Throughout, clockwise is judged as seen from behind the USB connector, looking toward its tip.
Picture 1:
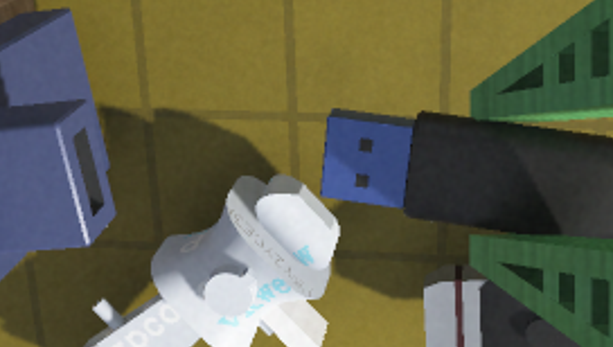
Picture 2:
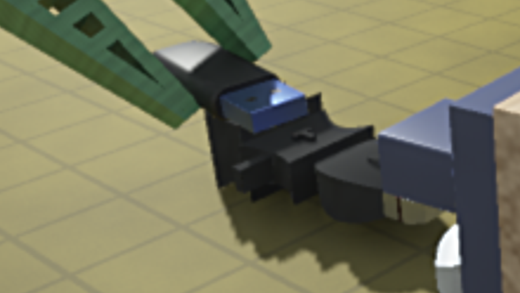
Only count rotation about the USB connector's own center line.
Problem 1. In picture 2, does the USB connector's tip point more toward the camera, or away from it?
toward

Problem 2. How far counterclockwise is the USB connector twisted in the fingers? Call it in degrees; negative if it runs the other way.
21
